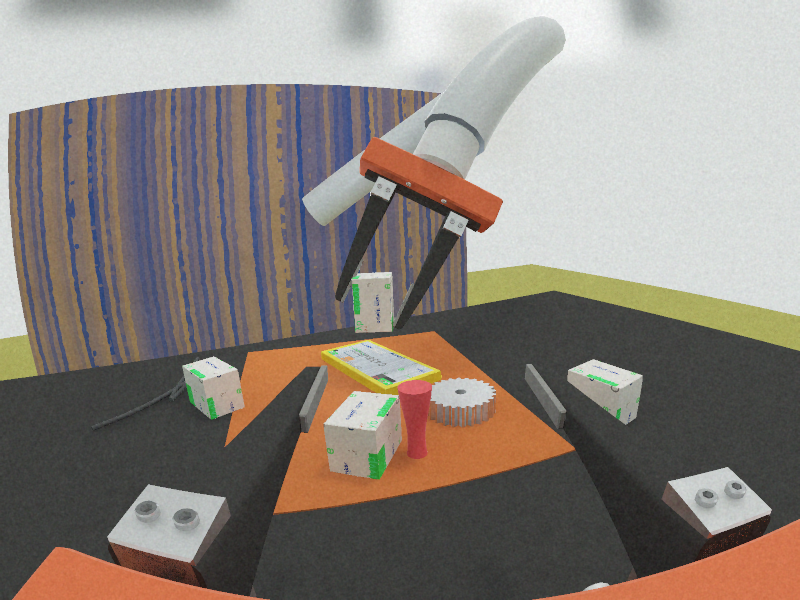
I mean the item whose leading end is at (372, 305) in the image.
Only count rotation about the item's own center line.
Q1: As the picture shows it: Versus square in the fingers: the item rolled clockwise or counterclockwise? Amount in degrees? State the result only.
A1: Counterclockwise, 28.4°
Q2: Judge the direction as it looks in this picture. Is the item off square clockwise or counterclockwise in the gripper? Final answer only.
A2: Counterclockwise
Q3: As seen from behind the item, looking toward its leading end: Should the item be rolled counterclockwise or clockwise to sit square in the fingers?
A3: Counterclockwise
